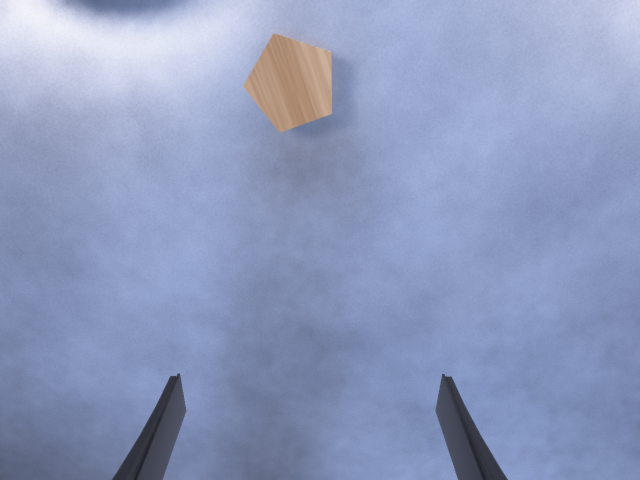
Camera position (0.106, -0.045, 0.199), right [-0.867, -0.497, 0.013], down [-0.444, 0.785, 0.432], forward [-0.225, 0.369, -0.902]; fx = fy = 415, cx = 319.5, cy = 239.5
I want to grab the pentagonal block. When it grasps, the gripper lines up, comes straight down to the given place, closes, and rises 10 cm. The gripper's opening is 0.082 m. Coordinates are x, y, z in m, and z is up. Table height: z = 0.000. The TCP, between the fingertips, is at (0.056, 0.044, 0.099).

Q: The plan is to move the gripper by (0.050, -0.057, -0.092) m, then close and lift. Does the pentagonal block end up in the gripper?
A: Yes

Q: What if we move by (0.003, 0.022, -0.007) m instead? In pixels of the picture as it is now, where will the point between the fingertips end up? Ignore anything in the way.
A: (274, 414)

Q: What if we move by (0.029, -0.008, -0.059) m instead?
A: (263, 250)

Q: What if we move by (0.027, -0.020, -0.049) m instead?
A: (276, 239)

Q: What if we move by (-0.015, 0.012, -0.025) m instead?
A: (330, 376)

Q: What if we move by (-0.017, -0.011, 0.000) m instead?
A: (374, 390)

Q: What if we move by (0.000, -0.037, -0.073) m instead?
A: (353, 214)

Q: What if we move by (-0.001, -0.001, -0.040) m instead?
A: (315, 316)

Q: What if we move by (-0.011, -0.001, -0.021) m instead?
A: (339, 358)
